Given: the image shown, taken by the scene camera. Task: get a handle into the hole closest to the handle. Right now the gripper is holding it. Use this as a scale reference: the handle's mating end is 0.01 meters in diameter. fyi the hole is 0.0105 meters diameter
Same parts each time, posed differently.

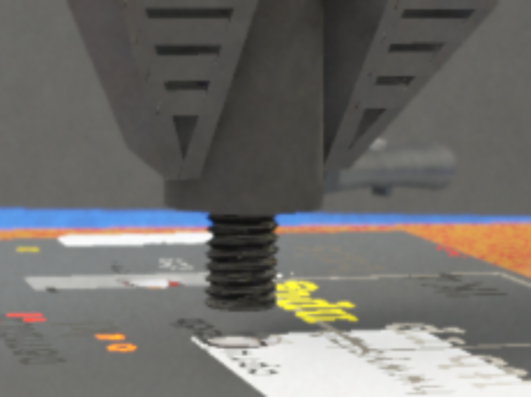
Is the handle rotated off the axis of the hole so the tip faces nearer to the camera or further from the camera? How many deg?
0°
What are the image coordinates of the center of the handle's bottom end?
[240, 305]
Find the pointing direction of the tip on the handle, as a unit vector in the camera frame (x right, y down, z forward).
[-0.02, 0.95, 0.31]

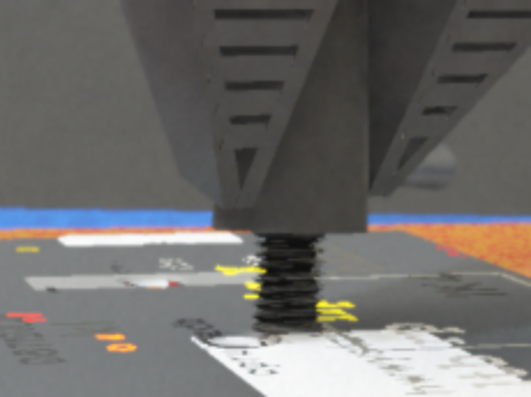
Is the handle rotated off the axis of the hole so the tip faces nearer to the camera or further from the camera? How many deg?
6° nearer
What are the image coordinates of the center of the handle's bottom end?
[287, 330]
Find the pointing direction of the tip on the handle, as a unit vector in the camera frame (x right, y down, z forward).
[-0.02, 0.98, 0.22]

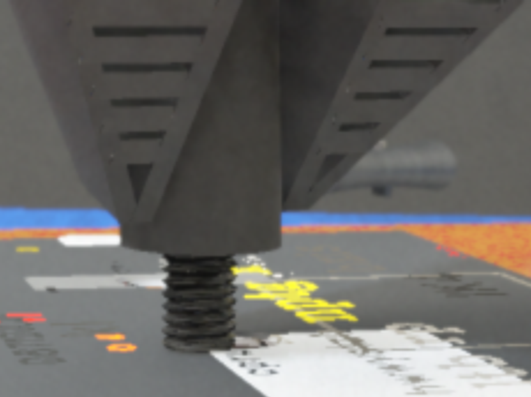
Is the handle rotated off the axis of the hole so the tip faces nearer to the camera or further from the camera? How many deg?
0°
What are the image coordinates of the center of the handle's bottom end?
[198, 345]
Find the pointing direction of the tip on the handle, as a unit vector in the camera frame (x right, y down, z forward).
[-0.02, 0.95, 0.31]

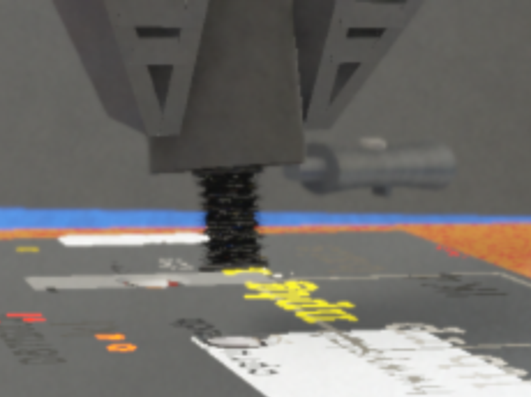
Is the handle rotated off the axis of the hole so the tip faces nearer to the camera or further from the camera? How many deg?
7° nearer
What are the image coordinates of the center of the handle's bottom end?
[234, 269]
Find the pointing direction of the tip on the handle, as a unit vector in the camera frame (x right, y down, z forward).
[0.07, 0.98, 0.19]

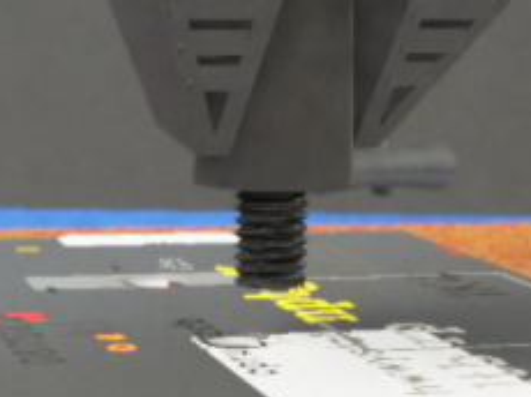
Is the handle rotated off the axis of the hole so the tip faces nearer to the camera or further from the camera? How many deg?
0°
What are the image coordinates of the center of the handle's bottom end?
[269, 284]
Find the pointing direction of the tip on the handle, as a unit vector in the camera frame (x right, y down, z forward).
[-0.02, 0.95, 0.31]

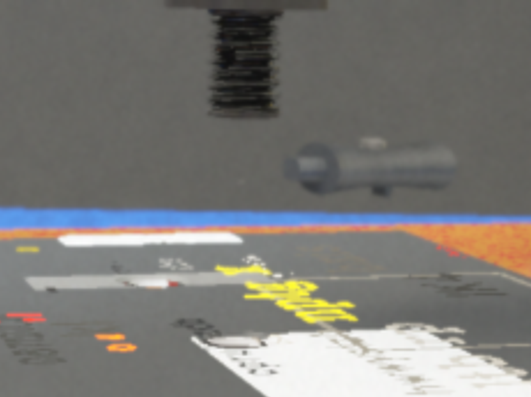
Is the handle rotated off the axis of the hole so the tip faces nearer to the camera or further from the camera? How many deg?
0°
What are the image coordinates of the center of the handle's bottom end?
[243, 116]
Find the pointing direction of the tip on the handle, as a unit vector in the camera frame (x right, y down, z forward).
[-0.02, 0.95, 0.31]

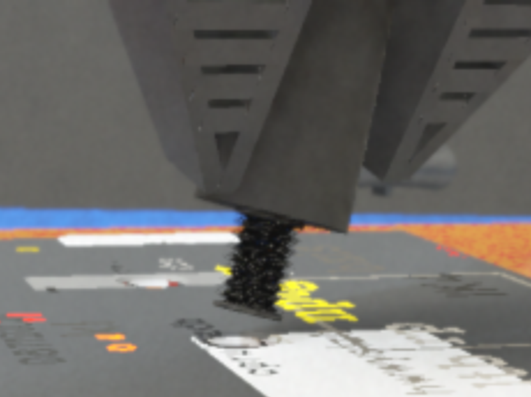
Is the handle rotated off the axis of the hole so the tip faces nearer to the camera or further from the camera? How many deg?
9° nearer
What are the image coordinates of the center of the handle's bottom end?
[246, 313]
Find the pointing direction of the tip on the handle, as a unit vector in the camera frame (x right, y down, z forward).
[-0.23, 0.96, 0.15]
